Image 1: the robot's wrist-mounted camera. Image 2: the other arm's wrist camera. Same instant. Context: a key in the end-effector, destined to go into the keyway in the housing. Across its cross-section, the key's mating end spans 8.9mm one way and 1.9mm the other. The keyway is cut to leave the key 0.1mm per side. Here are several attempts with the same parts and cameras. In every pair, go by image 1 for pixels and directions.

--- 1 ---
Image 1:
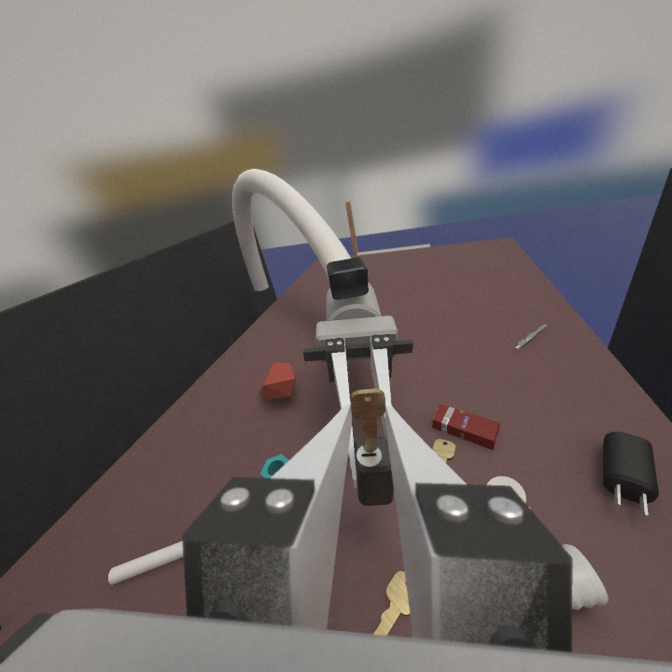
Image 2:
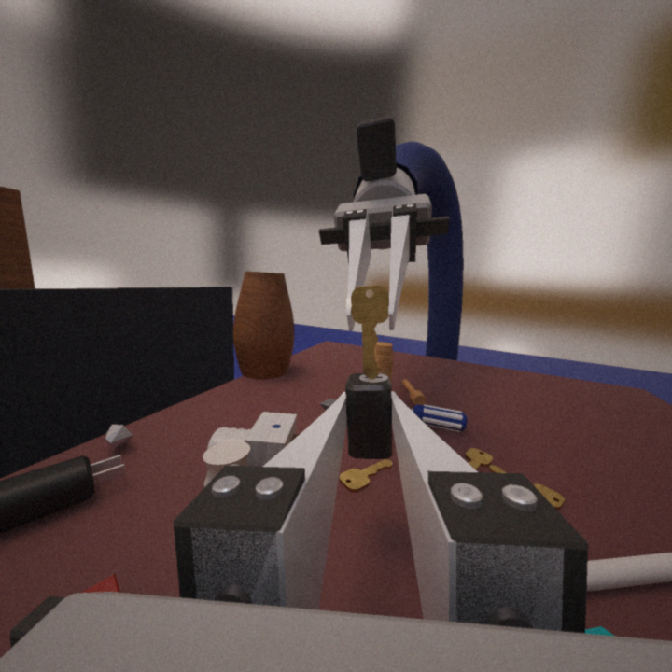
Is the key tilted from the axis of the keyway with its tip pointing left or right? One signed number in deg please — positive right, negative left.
+0.1
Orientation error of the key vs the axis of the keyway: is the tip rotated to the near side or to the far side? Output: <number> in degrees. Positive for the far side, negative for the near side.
-1.9
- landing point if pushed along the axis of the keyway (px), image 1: x=369, y=451

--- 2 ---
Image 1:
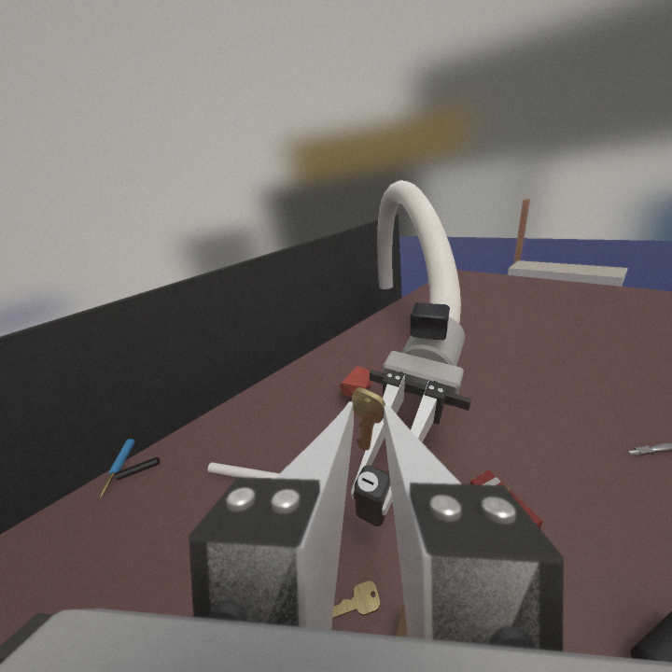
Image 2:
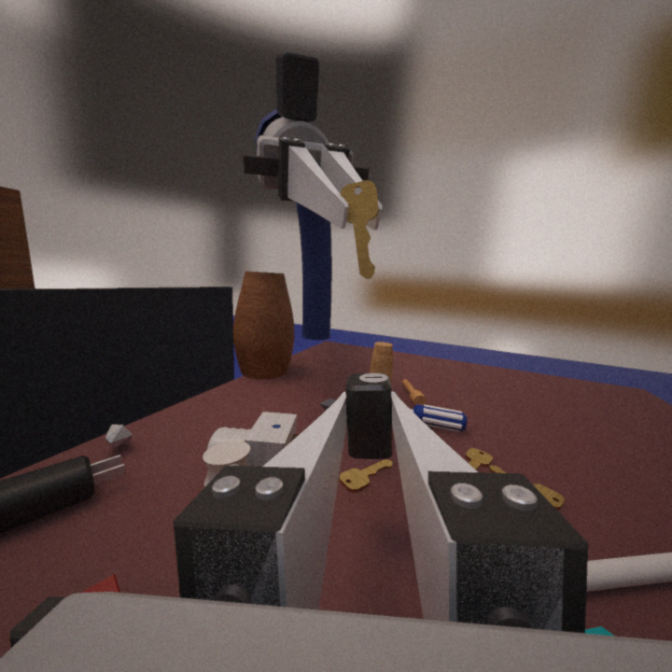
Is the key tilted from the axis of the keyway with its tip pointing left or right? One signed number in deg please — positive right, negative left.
-5.2
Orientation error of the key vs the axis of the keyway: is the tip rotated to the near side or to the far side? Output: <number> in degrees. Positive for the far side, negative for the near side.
+1.8
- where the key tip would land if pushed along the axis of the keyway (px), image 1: x=363, y=493

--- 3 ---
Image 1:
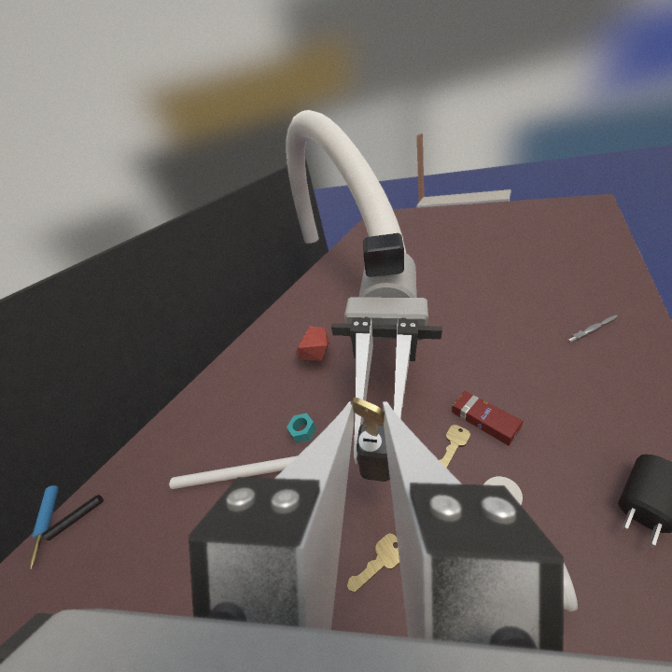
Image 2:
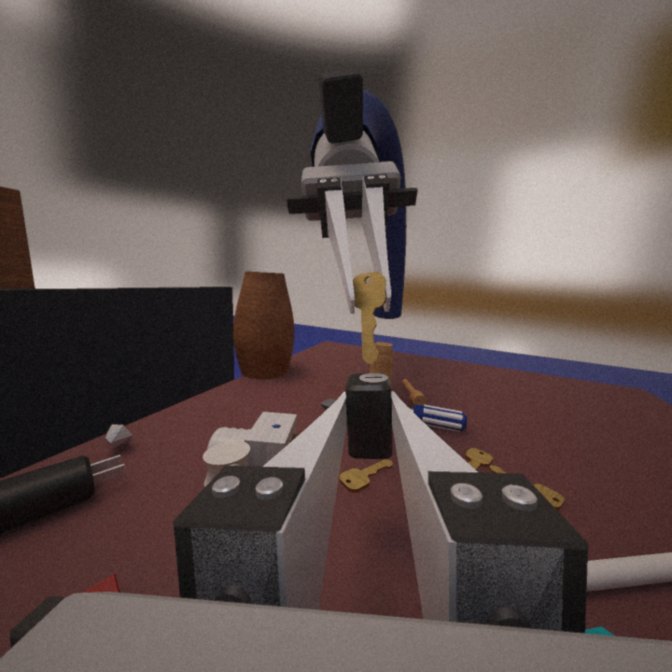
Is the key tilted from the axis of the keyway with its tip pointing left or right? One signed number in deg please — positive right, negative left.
+1.7
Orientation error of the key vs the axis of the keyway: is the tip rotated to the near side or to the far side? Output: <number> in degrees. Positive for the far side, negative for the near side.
+12.4
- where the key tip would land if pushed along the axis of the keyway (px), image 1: x=371, y=439
